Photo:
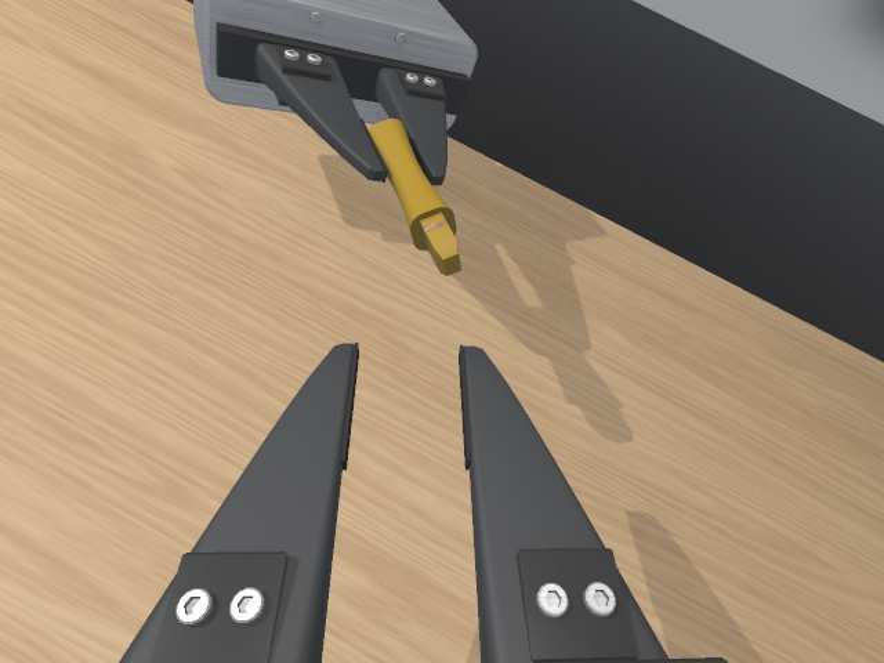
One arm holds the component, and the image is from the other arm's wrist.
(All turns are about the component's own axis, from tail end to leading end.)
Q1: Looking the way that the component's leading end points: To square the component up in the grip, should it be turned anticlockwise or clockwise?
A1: Anticlockwise

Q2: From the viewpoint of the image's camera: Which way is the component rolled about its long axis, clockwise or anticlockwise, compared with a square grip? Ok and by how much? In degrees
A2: 29° anticlockwise

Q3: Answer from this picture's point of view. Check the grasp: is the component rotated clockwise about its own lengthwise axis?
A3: No
